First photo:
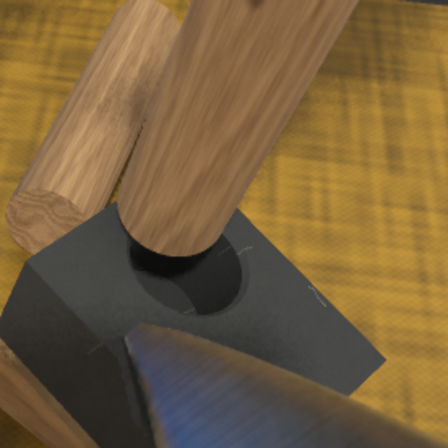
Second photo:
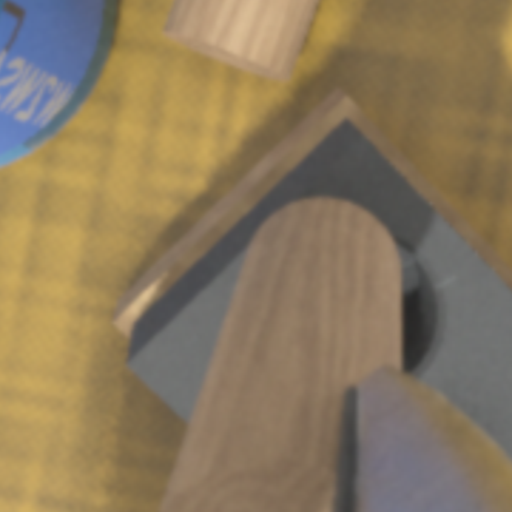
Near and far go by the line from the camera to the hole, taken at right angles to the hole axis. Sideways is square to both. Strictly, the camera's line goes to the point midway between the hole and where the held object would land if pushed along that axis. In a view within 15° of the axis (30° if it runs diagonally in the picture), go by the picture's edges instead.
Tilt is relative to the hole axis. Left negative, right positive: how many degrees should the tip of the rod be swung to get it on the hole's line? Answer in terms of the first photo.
-4°

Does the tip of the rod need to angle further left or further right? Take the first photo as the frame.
Further left

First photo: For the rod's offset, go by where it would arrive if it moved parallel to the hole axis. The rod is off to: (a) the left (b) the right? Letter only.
a

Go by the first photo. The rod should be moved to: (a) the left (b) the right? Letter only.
b

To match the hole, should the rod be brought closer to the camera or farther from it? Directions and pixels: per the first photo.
Closer

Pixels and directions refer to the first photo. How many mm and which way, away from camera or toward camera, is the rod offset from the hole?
4.0 mm away from the camera.

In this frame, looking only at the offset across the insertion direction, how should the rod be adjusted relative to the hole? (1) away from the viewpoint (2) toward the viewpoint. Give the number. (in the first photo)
2

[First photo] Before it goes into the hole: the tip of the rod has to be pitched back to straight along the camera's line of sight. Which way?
Toward the lens

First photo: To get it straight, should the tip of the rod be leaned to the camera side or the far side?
Lean it 8° to the camera side.
